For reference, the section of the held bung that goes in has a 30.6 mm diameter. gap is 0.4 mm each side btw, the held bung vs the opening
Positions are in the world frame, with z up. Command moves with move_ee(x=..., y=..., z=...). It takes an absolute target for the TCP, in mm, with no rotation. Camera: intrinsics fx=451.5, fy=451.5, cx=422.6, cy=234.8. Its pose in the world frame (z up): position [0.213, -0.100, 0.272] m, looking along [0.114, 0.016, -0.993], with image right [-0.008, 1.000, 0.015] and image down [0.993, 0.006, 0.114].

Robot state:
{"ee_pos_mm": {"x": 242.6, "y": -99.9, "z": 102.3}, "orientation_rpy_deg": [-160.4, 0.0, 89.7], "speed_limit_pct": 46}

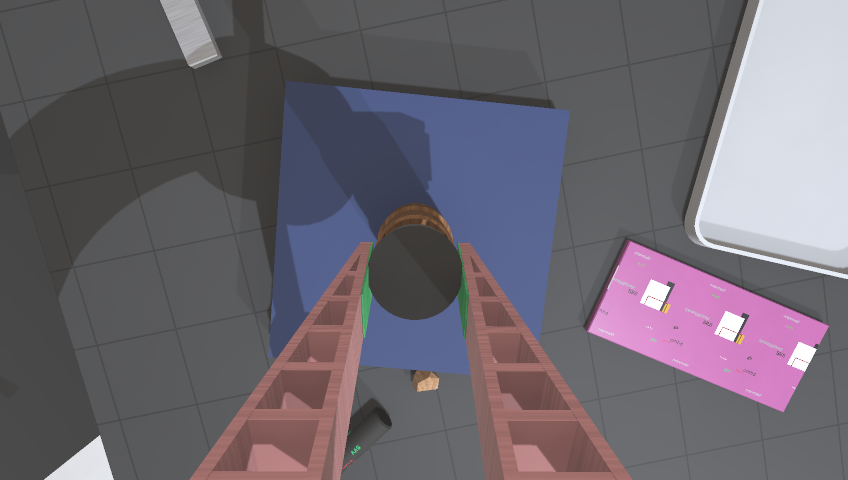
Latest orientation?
[-160.4, 0.0, 89.7]
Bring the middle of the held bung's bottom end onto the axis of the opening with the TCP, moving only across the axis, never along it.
move_ee(x=242.3, y=-100.1, z=102.3)
